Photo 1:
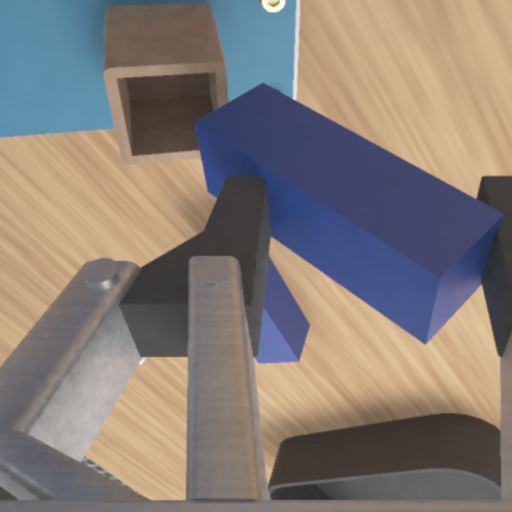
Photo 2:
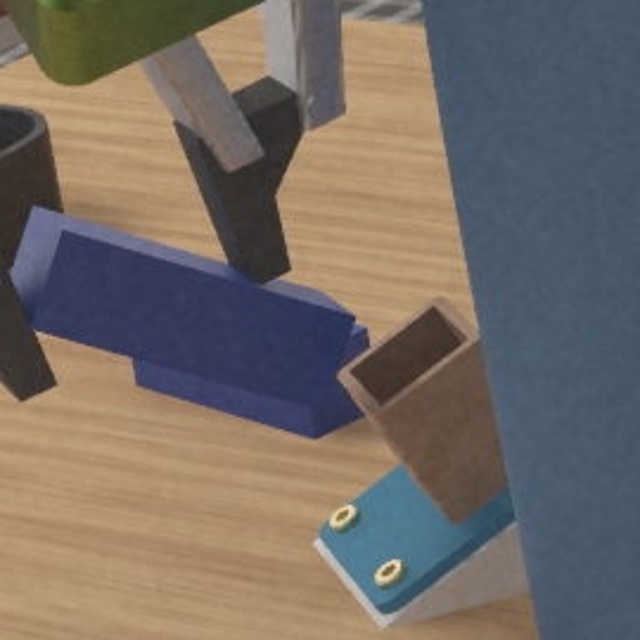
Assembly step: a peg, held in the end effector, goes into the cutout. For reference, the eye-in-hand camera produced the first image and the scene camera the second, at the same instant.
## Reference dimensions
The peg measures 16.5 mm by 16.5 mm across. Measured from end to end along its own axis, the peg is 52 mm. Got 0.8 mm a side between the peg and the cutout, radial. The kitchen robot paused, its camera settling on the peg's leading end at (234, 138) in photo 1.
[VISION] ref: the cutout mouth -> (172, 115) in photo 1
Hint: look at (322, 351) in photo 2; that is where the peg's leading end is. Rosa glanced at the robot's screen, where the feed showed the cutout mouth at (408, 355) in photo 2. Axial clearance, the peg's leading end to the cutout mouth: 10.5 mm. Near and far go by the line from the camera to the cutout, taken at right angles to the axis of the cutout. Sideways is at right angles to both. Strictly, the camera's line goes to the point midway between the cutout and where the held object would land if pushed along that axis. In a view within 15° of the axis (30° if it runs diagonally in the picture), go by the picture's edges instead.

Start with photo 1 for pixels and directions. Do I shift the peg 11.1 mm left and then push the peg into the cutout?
Not yet. Tilt the peg's tail end 34° left, pivoting on its leading end. Turn it 4° clockwise, as seen from its tail end. Then make that move, and slide it straight in.
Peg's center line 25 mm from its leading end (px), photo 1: (332, 199)
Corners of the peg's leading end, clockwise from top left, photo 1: (193, 121), (263, 82), (269, 151), (207, 191)
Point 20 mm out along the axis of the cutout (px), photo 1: (179, 180)
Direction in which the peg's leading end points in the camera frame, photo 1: [-0.75, -0.49, 0.45]
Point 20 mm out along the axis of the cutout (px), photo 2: (343, 265)
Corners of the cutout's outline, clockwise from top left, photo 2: (348, 370), (434, 305), (469, 339), (381, 406)
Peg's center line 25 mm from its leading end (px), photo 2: (185, 311)
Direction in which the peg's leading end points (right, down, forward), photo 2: [0.85, 0.20, 0.49]
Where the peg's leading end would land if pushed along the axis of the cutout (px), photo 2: (357, 397)
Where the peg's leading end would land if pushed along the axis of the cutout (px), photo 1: (227, 107)
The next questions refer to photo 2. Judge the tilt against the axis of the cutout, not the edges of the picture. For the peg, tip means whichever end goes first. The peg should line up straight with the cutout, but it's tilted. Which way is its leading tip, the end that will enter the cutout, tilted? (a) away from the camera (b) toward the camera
a
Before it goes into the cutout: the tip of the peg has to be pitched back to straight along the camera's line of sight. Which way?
Toward the lens
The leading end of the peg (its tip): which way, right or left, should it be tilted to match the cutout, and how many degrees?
Left, 34°
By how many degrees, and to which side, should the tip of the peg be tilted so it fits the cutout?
34° to the left
